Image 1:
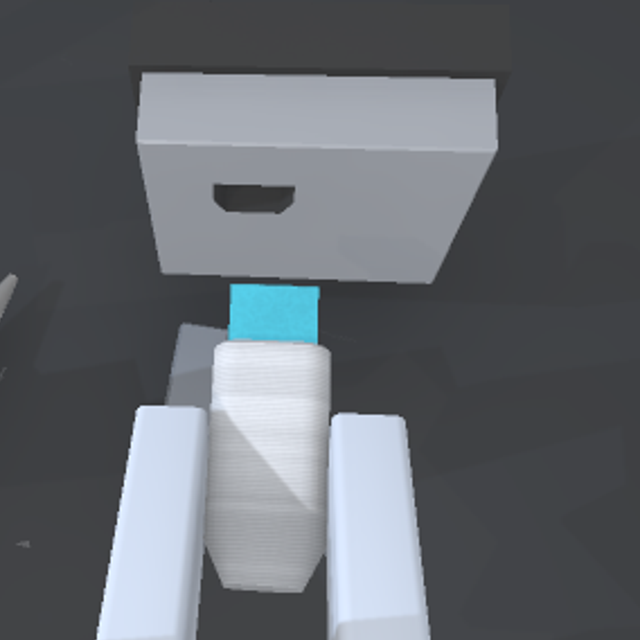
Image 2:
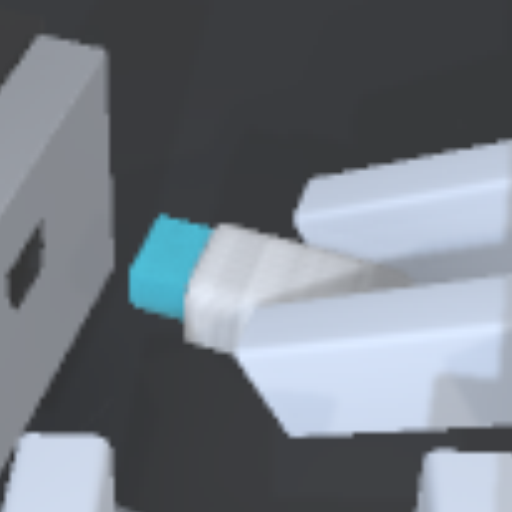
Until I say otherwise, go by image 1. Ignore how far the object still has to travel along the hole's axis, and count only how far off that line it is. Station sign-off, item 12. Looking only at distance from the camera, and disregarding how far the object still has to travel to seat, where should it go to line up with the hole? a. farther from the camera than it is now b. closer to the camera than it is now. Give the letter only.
a
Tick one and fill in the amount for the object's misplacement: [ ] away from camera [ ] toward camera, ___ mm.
Toward camera, 4.0 mm
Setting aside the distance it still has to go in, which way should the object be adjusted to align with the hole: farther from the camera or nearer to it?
Farther
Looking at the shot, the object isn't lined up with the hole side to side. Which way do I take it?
Left
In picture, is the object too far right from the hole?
Yes
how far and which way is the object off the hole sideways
4.0 mm right
